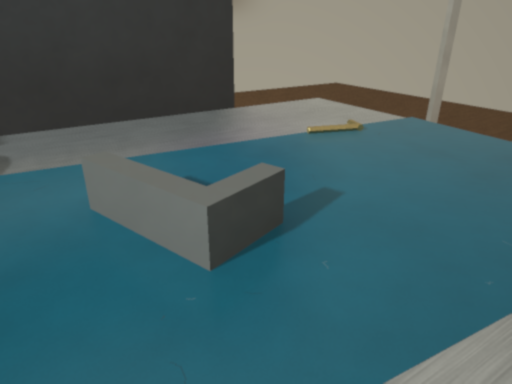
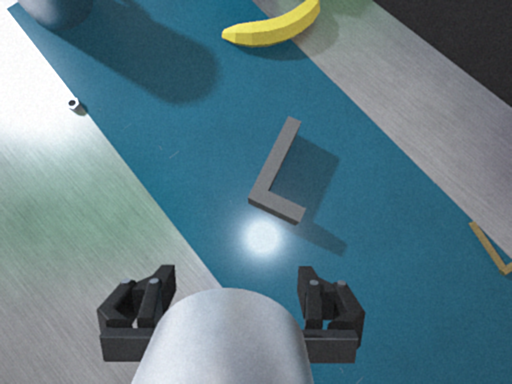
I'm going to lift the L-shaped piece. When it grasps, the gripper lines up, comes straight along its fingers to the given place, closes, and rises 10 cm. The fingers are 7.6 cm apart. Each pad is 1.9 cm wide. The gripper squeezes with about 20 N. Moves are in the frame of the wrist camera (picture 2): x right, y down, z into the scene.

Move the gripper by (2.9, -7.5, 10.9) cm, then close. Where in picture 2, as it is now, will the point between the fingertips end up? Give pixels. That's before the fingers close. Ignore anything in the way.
(272, 170)

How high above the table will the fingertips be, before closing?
2.2 cm

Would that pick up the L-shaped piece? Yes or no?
Yes

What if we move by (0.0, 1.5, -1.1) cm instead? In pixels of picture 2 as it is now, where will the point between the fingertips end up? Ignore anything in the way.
(235, 310)

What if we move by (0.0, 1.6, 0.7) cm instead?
(237, 300)

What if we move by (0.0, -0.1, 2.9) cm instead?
(239, 265)

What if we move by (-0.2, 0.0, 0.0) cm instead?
(232, 278)
